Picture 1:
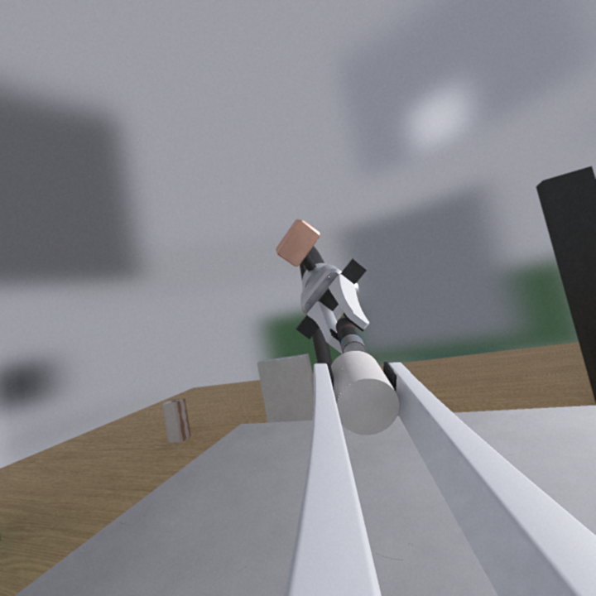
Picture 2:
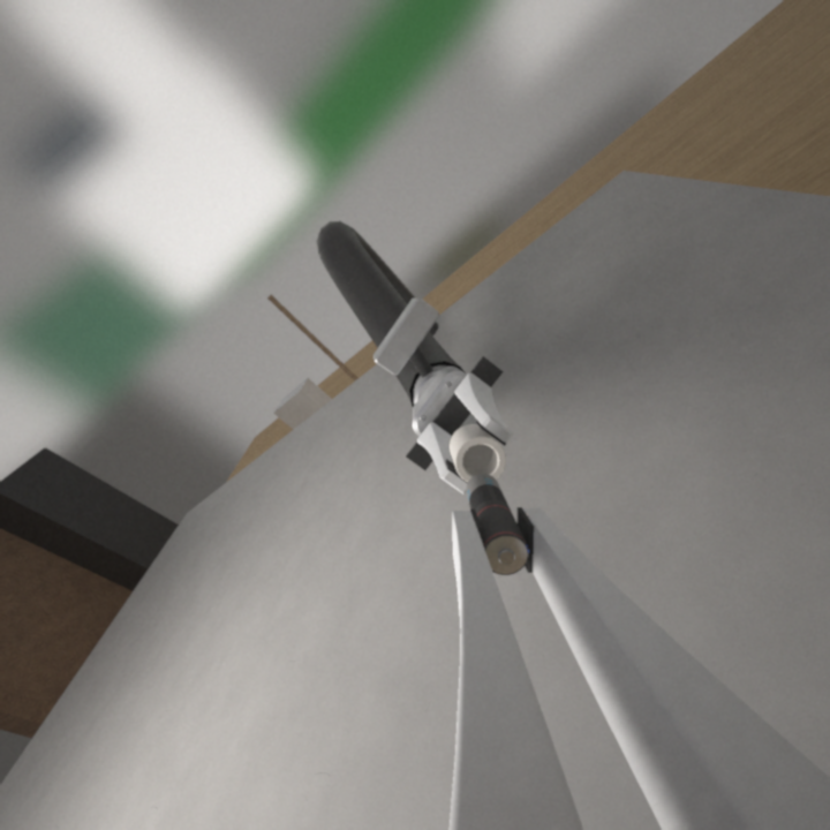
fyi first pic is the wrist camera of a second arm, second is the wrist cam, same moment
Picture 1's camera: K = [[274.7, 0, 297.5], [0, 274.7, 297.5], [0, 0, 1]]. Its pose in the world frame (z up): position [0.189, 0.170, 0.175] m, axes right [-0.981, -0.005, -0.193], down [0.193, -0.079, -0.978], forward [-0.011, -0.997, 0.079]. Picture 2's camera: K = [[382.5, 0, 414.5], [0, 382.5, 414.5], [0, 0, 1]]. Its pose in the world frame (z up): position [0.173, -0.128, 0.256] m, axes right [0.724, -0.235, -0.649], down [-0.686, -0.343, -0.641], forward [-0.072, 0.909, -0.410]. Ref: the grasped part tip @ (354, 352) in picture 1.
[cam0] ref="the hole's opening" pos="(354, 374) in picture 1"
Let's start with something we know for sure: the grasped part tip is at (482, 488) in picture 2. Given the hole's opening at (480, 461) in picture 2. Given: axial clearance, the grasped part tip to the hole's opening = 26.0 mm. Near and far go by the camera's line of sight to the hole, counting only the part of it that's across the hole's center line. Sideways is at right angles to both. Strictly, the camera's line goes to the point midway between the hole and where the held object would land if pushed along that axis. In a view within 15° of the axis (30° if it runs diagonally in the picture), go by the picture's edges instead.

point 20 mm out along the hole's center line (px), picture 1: (347, 357)
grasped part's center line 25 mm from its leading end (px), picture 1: (349, 337)
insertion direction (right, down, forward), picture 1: [0.00, 0.20, -0.98]
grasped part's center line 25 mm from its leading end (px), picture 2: (492, 516)
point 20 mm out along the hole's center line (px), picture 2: (488, 475)
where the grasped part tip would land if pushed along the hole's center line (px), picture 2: (473, 469)
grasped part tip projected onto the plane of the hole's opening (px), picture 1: (364, 373)
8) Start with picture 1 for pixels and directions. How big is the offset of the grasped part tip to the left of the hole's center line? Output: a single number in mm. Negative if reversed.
-5.1
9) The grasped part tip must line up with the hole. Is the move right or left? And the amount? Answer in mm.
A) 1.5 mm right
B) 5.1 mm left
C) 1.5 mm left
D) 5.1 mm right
B
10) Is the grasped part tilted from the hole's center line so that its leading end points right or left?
left
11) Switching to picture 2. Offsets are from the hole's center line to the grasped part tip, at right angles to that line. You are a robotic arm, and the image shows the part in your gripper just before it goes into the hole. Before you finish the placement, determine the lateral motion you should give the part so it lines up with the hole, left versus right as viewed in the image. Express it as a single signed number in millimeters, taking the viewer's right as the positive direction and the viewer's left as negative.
+5.1 mm
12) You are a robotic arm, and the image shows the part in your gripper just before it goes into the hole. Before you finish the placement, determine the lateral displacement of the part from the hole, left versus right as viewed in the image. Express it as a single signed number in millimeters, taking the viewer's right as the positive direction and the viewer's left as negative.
-5.1 mm
